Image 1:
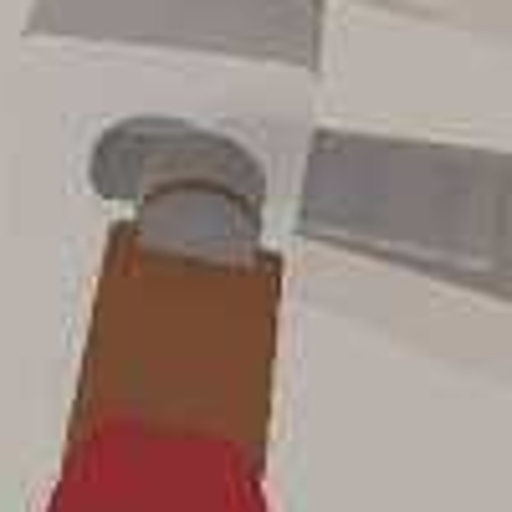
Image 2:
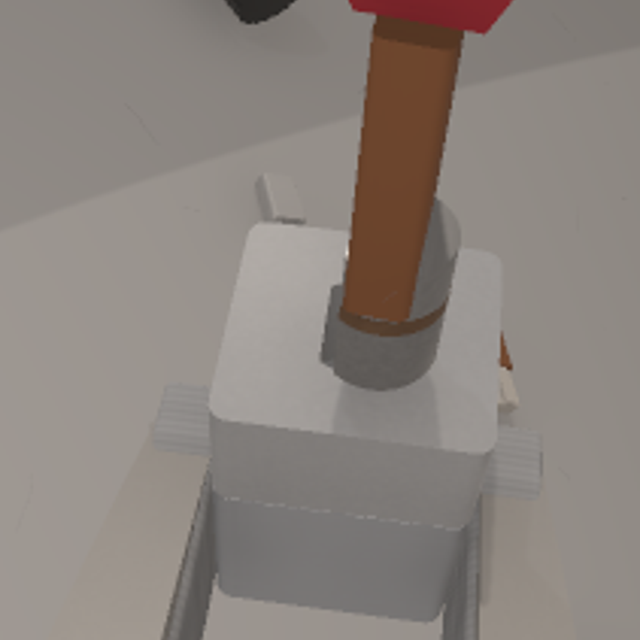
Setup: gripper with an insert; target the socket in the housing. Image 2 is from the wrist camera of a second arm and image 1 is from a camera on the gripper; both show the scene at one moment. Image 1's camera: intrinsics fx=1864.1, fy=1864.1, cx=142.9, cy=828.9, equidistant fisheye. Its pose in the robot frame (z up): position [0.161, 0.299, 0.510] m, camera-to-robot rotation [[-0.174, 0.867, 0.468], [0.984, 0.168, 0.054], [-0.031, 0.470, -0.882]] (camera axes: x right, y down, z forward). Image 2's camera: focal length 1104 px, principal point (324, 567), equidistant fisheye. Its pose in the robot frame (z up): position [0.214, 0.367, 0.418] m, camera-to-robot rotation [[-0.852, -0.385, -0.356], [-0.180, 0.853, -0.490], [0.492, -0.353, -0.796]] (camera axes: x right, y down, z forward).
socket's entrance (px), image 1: (156, 171)
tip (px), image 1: (204, 182)
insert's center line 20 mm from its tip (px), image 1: (183, 327)
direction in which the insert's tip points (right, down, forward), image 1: [0.11, -0.81, 0.58]
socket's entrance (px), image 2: (365, 327)
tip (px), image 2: (376, 345)
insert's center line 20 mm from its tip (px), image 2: (401, 172)
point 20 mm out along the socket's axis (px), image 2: (387, 160)
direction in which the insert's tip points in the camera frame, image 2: [-0.06, 0.49, 0.87]
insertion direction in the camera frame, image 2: [-0.06, 0.49, 0.87]
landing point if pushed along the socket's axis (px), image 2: (373, 364)
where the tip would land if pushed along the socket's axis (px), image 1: (206, 166)
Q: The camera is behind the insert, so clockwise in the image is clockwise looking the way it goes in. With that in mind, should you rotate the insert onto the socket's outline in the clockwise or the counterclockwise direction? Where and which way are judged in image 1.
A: Rotate it in the counterclockwise direction.
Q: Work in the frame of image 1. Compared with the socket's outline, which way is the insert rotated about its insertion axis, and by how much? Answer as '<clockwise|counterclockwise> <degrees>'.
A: clockwise 5
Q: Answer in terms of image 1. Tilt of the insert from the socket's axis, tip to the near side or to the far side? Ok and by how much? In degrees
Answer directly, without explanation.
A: 0°
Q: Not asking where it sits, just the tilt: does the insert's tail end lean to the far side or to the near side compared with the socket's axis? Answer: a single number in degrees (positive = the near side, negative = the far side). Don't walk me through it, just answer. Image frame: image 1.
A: 0
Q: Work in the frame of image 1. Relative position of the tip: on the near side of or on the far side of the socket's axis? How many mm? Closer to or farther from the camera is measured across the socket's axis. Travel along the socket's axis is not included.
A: 1.3 mm to the near side
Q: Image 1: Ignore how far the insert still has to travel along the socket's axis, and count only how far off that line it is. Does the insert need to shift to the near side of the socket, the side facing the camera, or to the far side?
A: far
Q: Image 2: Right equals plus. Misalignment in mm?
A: 1.2 mm
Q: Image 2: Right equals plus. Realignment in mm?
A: -1.2 mm
